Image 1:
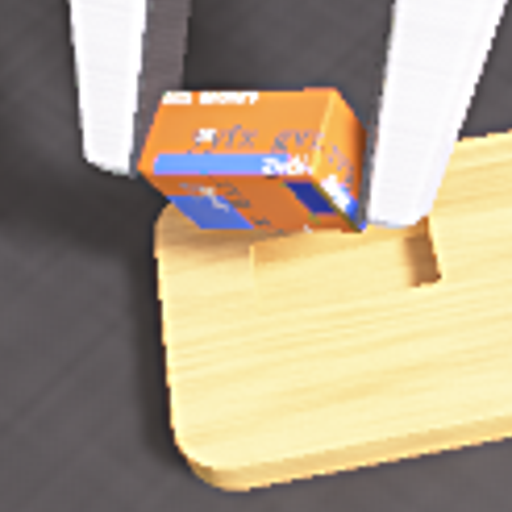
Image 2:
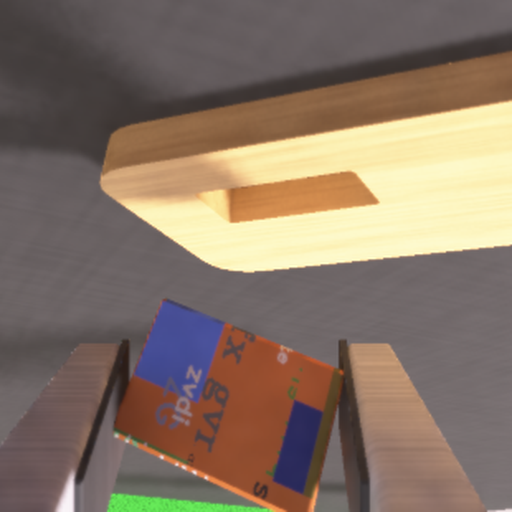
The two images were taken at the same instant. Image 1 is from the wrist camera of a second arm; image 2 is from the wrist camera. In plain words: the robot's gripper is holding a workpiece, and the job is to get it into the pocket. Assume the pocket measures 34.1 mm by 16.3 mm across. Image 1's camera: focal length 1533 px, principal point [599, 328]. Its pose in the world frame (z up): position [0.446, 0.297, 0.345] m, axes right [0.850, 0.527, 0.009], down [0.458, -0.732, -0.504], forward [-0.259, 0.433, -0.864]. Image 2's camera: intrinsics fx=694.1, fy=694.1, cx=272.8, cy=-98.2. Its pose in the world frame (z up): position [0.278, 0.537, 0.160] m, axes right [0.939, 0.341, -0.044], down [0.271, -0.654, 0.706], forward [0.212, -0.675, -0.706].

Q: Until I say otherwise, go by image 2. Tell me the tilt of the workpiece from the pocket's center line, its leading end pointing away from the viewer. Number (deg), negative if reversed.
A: -7
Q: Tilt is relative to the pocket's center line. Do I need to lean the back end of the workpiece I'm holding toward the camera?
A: Yes.
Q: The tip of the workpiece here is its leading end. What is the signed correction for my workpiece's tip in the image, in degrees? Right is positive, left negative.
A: -17°
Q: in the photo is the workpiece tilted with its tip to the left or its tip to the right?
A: right
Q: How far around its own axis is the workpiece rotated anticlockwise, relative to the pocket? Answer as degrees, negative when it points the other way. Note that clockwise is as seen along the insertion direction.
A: -25
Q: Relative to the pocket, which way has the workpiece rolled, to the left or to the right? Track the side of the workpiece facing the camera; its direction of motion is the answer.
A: right
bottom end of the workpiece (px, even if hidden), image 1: [292, 192]
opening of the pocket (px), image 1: [344, 262]
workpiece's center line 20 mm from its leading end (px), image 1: [234, 130]
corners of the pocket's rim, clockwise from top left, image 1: [247, 243], [427, 211], [442, 282], [257, 316]
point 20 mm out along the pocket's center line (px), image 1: [328, 201]
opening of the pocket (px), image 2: [287, 199]
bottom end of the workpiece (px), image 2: [253, 338]
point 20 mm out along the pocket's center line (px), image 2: [283, 311]
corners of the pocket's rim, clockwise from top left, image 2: [192, 194], [353, 170], [381, 203], [229, 223]
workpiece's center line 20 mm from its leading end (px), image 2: [210, 475]
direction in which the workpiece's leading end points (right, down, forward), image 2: [0.33, -0.75, 0.58]
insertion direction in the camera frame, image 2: [0.04, -0.71, 0.71]
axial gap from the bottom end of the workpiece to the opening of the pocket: 24 mm
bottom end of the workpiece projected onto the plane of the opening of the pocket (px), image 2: [260, 202]
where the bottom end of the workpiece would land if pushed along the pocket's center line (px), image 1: [313, 267]
